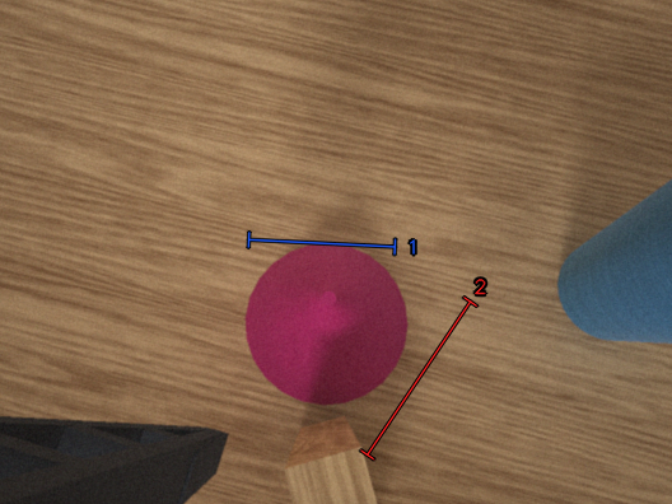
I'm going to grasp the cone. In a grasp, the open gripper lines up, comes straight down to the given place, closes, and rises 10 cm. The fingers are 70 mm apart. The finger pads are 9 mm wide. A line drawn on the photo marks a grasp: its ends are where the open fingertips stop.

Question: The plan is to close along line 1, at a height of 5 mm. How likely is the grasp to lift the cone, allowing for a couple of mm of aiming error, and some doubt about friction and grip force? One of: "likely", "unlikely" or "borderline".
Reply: unlikely
